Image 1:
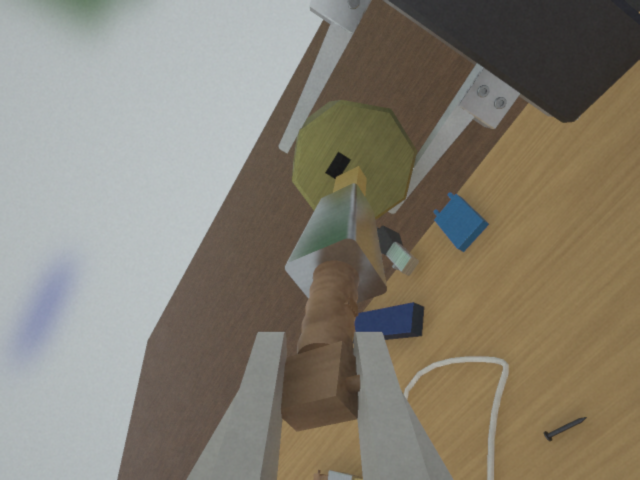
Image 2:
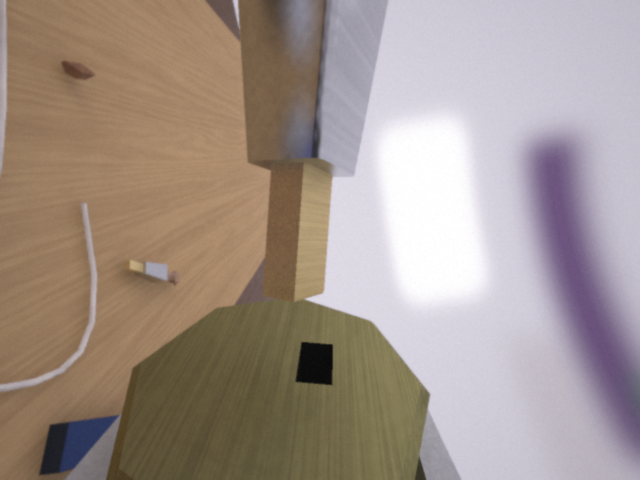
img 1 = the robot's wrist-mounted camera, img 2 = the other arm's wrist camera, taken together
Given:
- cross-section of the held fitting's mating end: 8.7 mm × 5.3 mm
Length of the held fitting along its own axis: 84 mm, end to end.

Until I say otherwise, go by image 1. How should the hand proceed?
Swing the held fitting's rear end 11° to the right and 18° toward the top of the picture, pivoting on its tip. Twist it 27° anticlockwise, as seen from its rear end. Shift the held fitting 3.3 mm to the left and 2.0 mm toward the top of the picture. Then guide it straight in.
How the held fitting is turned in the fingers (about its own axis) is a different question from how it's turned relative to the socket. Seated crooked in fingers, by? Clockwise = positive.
-32°
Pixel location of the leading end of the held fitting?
(351, 177)
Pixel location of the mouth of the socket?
(338, 166)
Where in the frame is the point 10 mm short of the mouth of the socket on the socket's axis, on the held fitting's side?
(340, 170)
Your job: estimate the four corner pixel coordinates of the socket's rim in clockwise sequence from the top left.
(338, 151), (351, 159), (337, 181), (324, 172)
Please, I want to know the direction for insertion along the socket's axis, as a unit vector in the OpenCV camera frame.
[-0.06, -0.31, 0.95]
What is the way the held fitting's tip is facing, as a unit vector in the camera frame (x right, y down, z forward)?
[0.13, -0.59, 0.80]
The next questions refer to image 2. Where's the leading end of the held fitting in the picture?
(294, 294)
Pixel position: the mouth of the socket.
(315, 361)
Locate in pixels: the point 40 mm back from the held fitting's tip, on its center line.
(314, 22)
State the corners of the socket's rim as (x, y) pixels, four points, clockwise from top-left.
(301, 341), (333, 344), (332, 385), (295, 382)
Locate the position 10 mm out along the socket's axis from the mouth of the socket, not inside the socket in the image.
(319, 310)
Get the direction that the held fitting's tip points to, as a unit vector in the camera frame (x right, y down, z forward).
[-0.07, 1.00, 0.03]
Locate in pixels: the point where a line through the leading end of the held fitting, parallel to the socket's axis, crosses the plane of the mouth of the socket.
(292, 360)
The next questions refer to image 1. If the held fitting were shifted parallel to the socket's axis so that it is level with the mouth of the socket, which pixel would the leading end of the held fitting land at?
(346, 171)
